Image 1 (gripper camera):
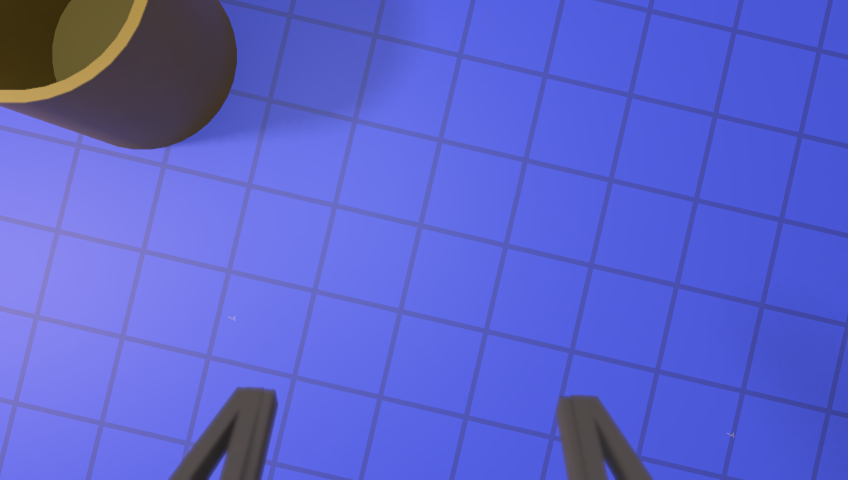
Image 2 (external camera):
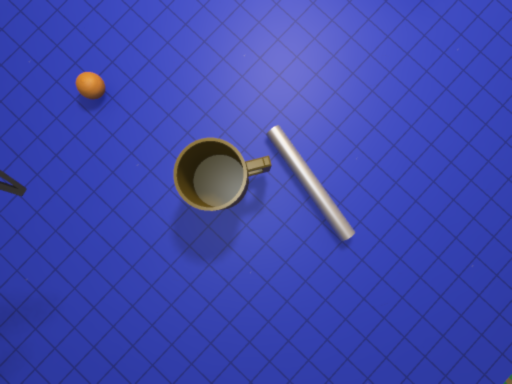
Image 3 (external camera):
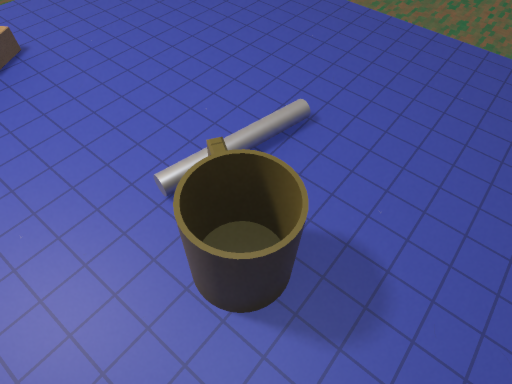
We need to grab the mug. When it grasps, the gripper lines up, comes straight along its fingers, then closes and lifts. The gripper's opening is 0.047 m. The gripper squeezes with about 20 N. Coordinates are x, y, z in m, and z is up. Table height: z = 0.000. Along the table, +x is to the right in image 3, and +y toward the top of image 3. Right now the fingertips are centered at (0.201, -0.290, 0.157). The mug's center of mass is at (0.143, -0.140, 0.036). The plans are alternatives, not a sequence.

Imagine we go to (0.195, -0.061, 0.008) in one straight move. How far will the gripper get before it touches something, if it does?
About 0.130 m

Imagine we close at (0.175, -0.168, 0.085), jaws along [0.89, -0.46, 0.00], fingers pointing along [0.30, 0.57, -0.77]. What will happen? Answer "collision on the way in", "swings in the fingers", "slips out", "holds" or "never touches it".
slips out

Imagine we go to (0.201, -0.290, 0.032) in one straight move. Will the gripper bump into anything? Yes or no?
No
